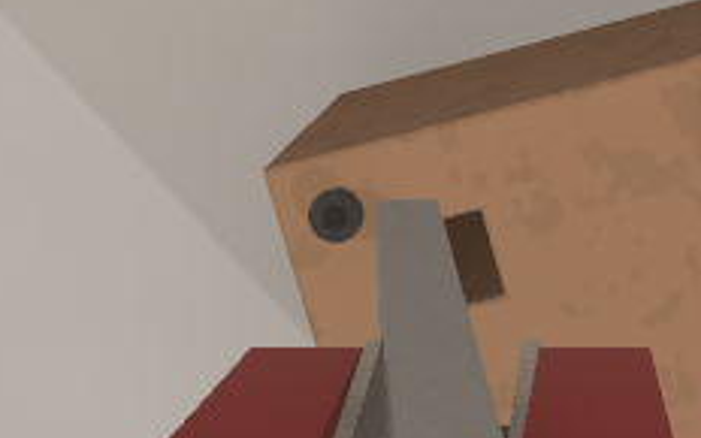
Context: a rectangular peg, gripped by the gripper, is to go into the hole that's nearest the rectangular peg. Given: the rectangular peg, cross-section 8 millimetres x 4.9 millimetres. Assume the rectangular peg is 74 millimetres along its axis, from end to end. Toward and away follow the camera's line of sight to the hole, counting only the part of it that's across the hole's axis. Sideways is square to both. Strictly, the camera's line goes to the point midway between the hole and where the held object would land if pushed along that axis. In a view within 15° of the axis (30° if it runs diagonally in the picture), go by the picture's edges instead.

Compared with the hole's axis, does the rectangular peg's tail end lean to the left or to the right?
right

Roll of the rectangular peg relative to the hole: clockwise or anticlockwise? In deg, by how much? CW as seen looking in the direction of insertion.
14.9° clockwise

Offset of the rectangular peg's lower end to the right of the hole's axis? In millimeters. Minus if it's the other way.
-5

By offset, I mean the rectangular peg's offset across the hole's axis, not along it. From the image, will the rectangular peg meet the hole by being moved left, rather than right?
No

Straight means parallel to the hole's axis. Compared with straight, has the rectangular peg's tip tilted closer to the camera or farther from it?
Farther from the camera.

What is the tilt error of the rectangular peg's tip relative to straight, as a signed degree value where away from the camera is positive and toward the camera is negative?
+7.2°

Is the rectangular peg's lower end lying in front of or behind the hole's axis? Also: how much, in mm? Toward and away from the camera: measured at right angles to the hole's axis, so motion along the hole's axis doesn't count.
4 mm in front

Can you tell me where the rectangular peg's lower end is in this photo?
(406, 248)

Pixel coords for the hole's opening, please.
(465, 260)

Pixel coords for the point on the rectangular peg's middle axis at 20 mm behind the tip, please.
(416, 306)

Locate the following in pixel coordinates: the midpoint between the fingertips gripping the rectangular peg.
(455, 391)

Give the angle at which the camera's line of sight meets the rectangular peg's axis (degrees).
11.6

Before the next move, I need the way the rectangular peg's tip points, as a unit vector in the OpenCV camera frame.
[-0.17, -0.09, 0.98]

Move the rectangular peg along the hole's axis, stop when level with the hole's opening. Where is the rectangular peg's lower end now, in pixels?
(433, 198)
